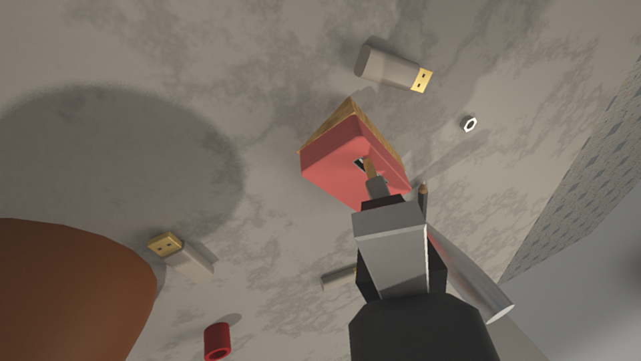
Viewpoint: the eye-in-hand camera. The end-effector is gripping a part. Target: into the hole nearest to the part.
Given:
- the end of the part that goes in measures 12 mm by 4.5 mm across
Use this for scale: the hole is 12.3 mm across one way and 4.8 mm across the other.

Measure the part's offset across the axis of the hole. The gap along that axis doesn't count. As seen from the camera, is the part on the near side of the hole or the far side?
near

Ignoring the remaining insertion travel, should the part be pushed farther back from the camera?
Yes.

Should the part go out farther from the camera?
Yes

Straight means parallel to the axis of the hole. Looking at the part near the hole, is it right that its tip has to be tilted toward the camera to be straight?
No

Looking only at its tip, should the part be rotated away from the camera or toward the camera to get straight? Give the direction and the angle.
Away from the camera, 9°

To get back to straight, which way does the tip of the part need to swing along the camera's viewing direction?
Away from the camera

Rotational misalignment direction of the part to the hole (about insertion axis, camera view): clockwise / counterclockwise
clockwise

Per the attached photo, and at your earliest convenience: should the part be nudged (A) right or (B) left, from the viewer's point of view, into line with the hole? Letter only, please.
B

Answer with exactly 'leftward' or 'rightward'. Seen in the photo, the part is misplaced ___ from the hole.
rightward

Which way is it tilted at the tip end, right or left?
left

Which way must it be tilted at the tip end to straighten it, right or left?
right

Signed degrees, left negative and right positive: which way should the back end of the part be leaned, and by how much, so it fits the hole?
-3°
